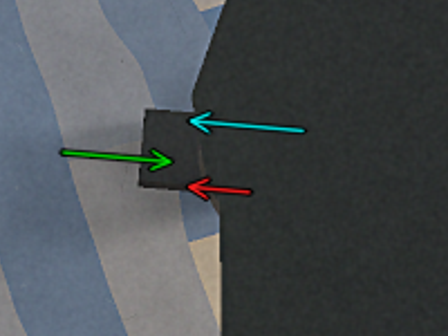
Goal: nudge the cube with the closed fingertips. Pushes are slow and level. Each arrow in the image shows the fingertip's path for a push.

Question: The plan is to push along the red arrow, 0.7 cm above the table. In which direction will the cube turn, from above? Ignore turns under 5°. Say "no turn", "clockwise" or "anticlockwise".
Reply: clockwise
